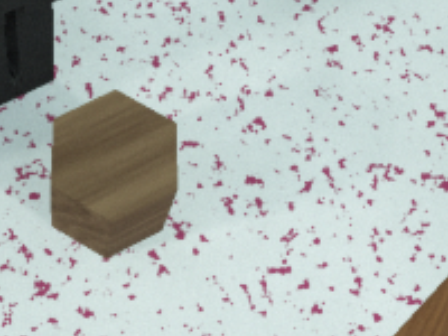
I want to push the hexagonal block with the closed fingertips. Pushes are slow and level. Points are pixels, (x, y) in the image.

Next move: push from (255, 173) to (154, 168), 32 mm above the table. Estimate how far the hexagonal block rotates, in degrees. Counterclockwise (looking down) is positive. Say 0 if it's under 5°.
0

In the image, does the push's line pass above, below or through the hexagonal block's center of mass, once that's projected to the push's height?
Through it

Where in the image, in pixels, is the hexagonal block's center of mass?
(110, 177)

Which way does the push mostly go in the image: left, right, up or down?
left
